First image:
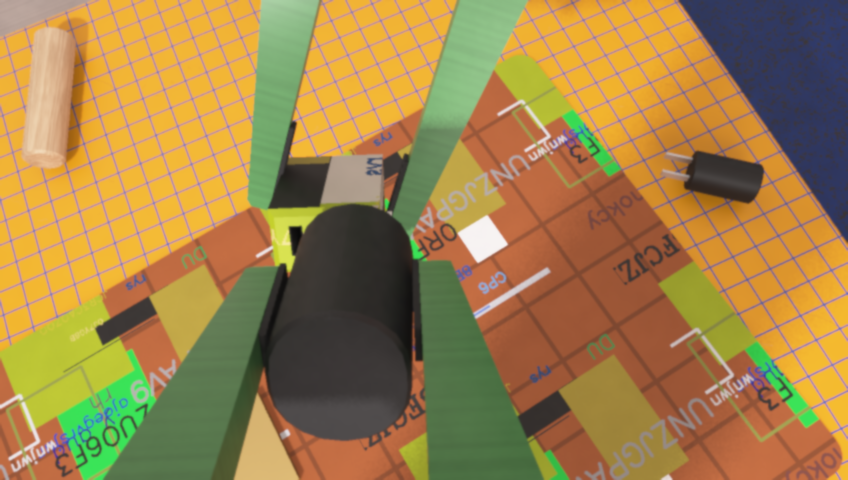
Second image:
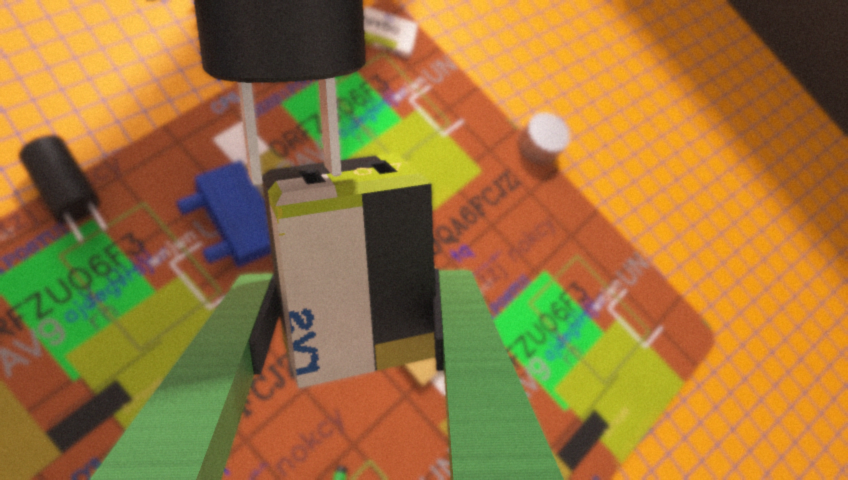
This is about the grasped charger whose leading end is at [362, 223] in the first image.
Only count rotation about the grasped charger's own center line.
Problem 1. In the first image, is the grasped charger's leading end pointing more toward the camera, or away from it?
Away

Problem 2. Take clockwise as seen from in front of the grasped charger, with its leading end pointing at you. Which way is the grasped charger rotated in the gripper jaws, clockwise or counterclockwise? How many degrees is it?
0°
